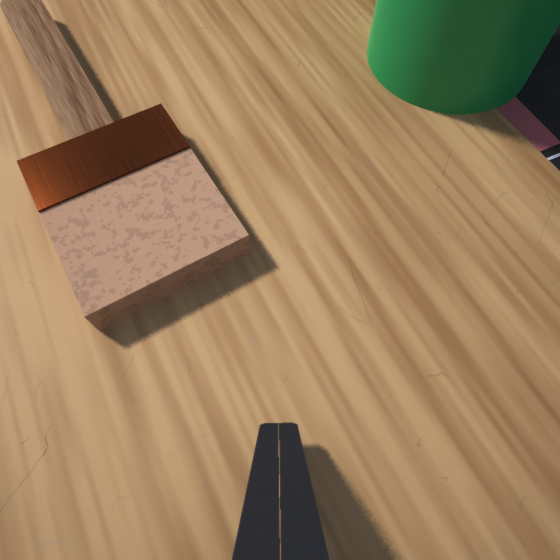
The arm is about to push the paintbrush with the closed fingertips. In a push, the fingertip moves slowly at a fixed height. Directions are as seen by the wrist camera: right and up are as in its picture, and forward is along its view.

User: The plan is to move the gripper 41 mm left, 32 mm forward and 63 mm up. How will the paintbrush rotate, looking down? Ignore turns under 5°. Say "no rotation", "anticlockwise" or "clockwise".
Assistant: no rotation

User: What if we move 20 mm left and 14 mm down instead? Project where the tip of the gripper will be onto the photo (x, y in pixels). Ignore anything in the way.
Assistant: (207, 480)

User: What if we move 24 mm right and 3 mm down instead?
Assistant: (362, 441)

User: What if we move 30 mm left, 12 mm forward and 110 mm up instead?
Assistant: (181, 57)
